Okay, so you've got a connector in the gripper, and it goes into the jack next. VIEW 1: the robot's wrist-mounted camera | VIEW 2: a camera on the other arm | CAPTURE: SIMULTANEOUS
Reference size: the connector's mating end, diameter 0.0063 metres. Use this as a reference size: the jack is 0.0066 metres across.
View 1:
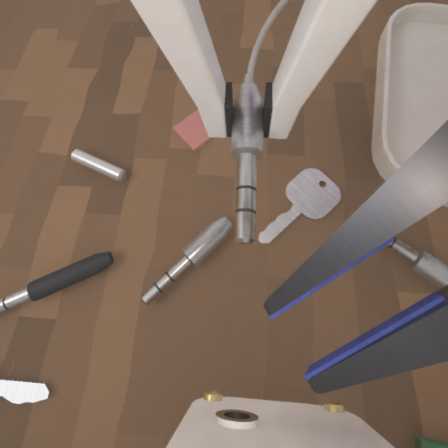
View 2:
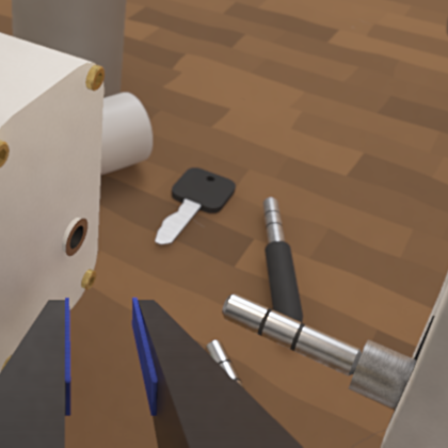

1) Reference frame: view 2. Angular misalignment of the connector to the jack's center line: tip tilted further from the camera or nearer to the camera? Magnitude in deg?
0°
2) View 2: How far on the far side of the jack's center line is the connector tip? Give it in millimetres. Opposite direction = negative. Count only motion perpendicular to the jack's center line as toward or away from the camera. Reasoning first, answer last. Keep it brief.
View 2: tip at (226, 304), jack at (76, 237)
View 1: tip at (244, 243), jack at (237, 415)
Let g be the gap along the axis, d the offset away from view 2's camera, and s the offset downward in view 2
s ≈ 0.0 mm
In view 2 it looks 37.4 mm out along the axis: 0.92 g + 0.4 d = 37.4
In view 1 it looks 0.7 mm across the axis (right is positive): -0.68 d + 0.74 s = 0.7
Solving: g = 41.1 mm, d = -1.0 mm
So: -1.0
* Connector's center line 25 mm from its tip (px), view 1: (246, 167)
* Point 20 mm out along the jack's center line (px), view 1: (239, 323)
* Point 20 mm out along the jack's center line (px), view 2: (145, 268)
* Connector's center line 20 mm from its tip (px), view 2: (311, 343)
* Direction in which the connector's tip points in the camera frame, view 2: [-0.83, -0.33, 0.45]
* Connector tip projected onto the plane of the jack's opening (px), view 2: (75, 236)
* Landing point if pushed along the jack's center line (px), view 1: (240, 416)
